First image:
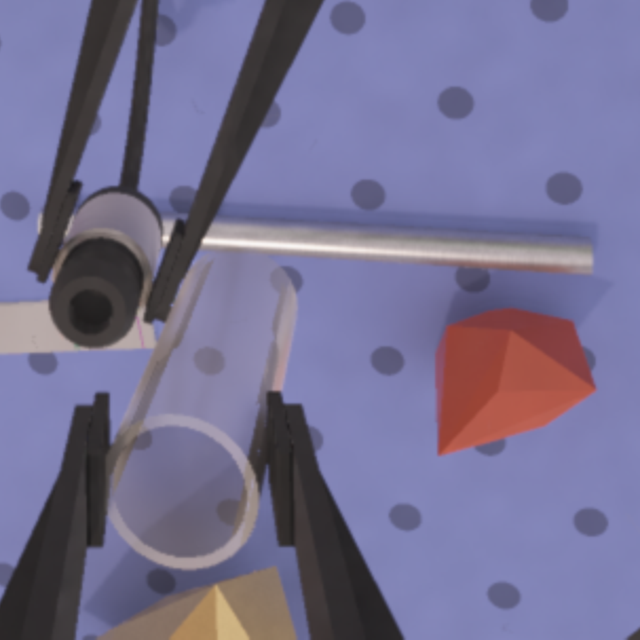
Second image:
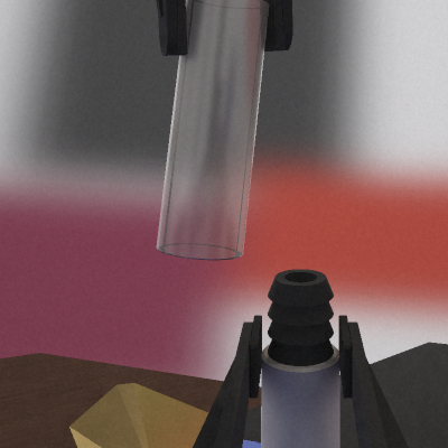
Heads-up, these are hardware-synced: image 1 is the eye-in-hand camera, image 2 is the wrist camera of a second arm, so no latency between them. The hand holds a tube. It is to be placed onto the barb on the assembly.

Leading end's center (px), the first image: (238, 302)
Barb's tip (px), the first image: (90, 312)
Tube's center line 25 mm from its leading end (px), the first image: (214, 378)
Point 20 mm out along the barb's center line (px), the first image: (74, 360)
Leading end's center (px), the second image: (200, 251)
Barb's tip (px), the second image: (300, 277)
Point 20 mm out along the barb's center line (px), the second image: (300, 186)
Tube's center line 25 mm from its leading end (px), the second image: (213, 128)
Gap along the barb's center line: 9.3 mm
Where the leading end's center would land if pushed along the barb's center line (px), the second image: (199, 297)
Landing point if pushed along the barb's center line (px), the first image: (238, 282)
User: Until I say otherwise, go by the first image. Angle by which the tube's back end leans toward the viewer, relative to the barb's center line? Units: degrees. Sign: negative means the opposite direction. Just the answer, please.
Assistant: -5
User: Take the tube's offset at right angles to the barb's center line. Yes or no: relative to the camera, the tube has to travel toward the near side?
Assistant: No
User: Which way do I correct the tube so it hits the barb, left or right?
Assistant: left
